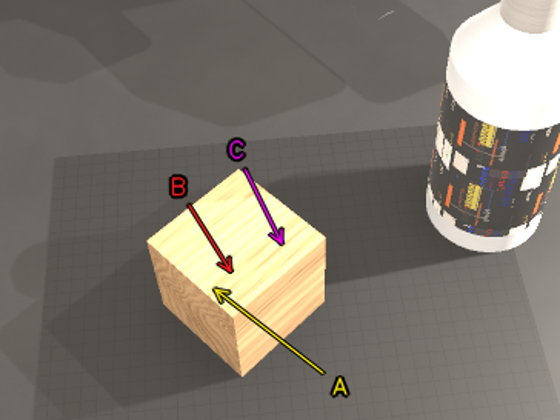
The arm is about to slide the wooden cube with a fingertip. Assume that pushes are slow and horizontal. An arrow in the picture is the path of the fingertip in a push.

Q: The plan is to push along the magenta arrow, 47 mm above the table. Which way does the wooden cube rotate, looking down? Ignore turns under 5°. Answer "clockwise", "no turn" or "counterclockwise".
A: clockwise
